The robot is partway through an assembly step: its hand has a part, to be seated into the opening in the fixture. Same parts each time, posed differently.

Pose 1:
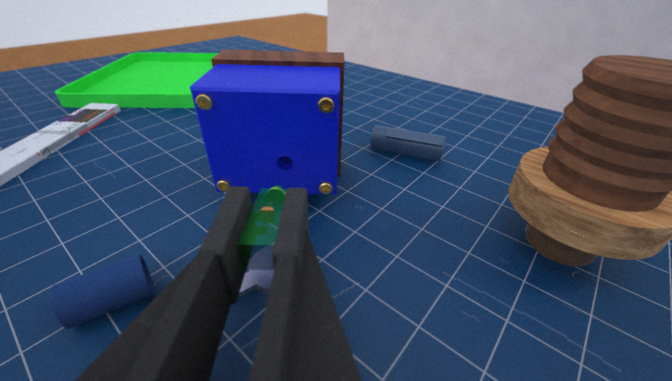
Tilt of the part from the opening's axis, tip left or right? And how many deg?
0.0°

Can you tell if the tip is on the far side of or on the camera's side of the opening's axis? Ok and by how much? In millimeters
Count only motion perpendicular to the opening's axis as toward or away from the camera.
0 mm

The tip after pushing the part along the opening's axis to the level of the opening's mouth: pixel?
[284, 163]

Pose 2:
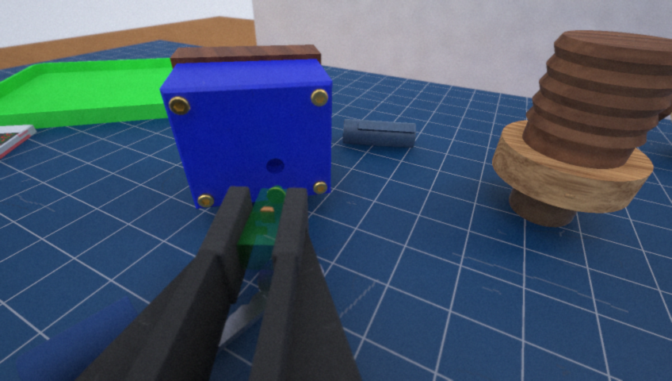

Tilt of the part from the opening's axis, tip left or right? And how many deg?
right, 13.5°

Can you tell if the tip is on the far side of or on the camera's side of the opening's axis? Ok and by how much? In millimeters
far side, 6 mm

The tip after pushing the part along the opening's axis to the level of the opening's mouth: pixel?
[276, 177]

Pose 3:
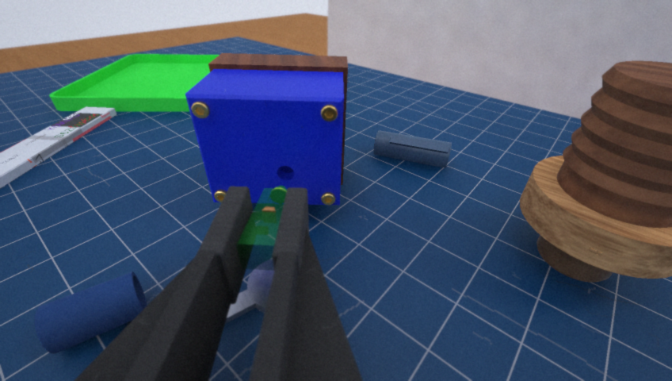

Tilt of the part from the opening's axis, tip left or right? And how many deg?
right, 2.4°

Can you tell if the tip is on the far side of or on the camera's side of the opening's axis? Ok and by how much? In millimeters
0 mm

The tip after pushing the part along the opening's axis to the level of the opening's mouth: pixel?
[285, 173]

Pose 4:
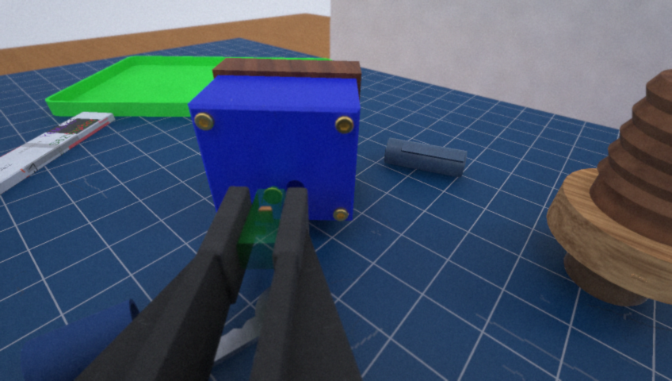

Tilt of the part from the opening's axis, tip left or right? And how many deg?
left, 2.3°

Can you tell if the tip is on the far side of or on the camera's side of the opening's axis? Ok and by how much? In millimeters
far side, 3 mm

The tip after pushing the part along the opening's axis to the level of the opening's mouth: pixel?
[274, 189]

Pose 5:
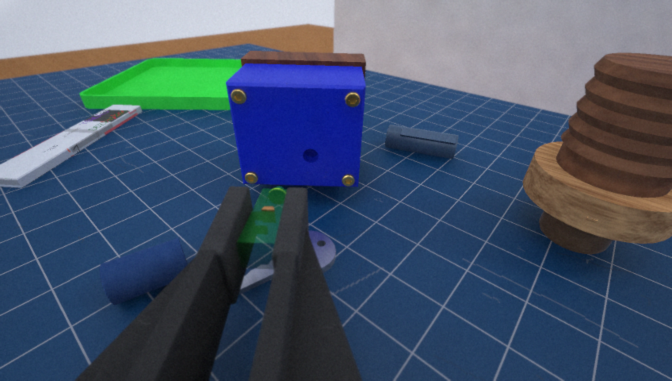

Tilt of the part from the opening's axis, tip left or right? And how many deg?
right, 0.8°

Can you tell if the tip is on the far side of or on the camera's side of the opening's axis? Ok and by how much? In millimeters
far side, 3 mm

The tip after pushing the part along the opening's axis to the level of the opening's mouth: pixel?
[289, 155]

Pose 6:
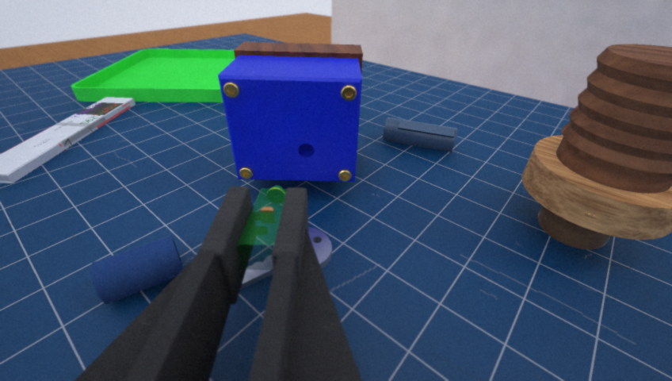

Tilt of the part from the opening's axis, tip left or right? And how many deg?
0.0°

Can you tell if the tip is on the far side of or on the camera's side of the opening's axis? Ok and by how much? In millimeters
far side, 5 mm

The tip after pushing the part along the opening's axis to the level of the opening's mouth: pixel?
[287, 154]

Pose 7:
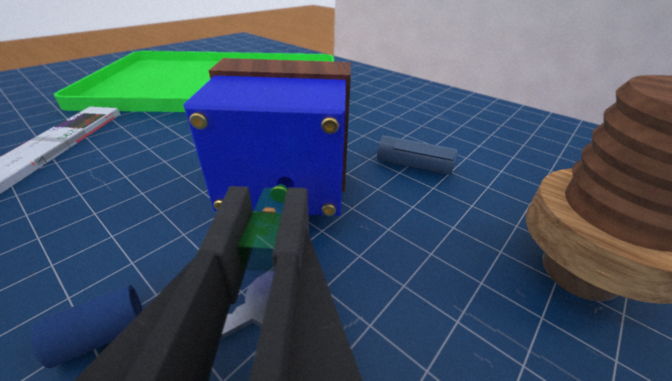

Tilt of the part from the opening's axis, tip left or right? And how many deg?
right, 1.0°

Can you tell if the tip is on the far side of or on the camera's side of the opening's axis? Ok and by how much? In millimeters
camera's side, 3 mm

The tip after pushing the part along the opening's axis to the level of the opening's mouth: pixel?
[284, 177]

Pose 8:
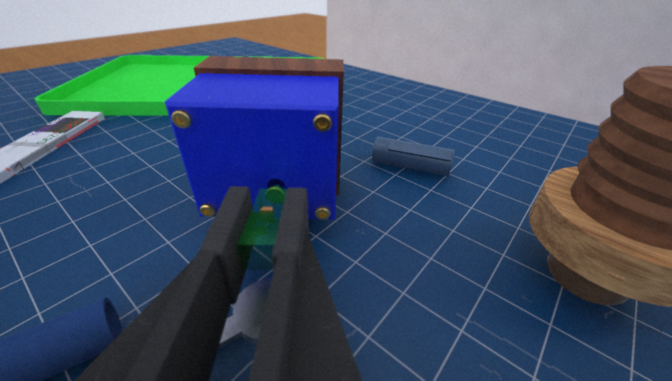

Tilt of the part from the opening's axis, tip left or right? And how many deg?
left, 0.7°

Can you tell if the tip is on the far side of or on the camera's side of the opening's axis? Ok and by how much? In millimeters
far side, 1 mm

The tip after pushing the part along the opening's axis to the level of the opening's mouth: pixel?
[276, 188]
